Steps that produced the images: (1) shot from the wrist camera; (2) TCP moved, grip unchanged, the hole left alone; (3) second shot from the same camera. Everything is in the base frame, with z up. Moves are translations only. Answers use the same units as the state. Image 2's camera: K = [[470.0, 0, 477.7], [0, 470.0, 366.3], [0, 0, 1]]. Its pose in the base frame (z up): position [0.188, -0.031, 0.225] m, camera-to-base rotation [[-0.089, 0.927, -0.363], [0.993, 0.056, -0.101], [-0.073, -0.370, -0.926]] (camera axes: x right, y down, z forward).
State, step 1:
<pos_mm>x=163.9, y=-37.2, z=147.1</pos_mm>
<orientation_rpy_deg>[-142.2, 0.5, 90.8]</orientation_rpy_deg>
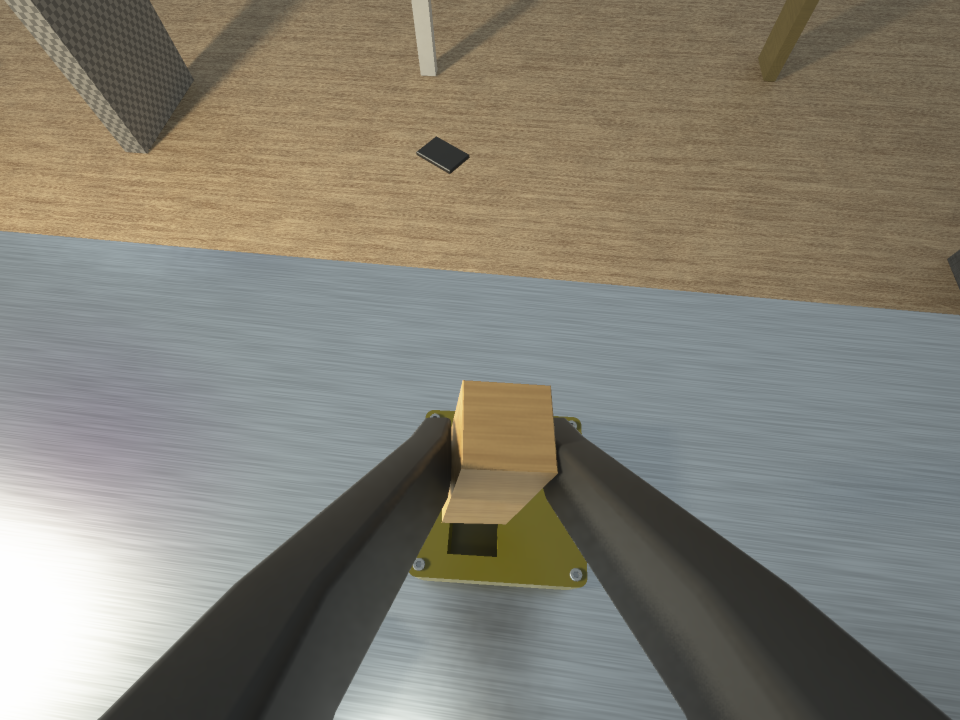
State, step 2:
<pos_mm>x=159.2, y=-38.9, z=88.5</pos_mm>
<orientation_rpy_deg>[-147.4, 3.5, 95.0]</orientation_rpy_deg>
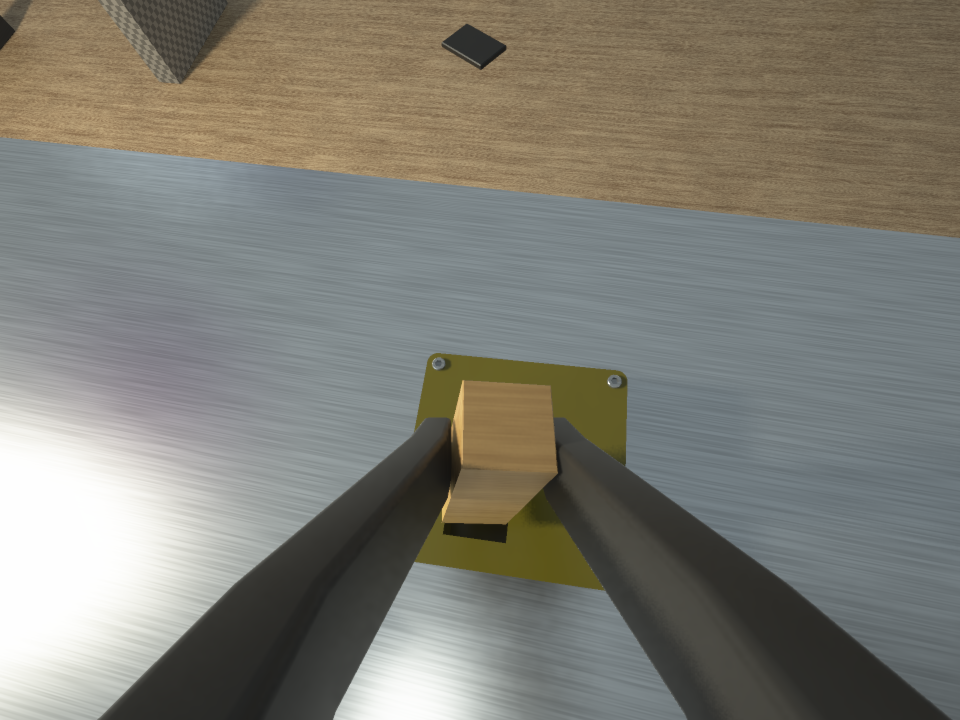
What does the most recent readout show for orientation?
[-147.4, 3.5, 95.0]
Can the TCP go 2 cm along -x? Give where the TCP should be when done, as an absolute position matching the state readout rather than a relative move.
x=139.2, y=-38.9, z=88.5
